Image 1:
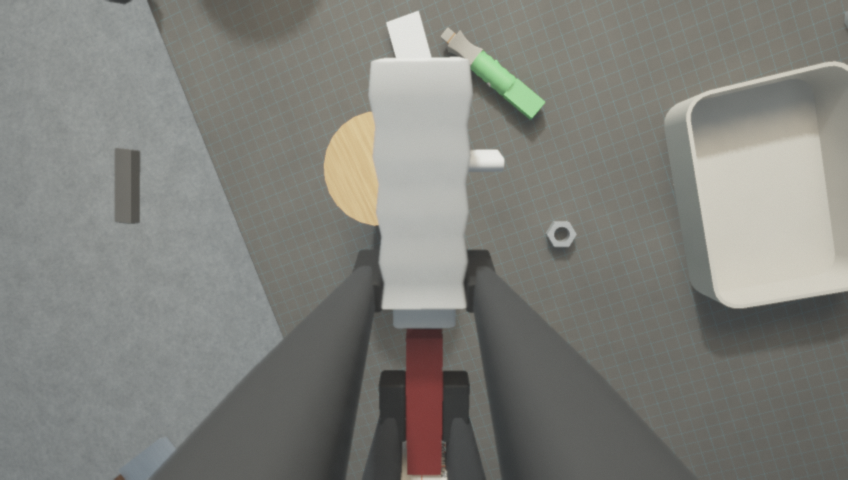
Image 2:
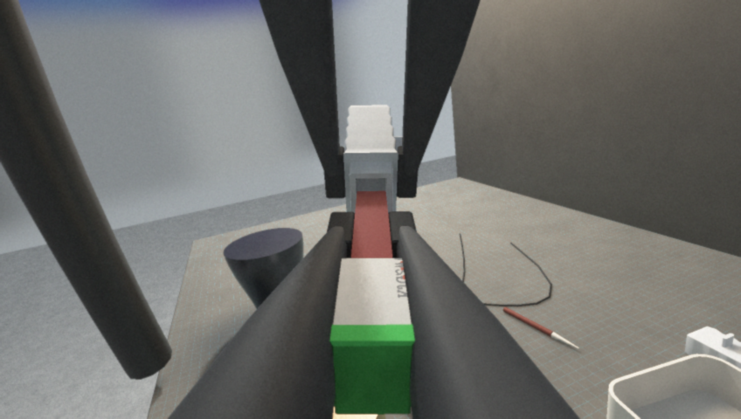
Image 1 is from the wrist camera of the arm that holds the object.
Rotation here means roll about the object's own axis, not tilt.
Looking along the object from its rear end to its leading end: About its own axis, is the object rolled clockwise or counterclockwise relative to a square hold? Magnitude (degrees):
0.0°
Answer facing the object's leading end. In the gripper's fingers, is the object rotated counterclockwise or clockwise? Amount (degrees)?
0.0°
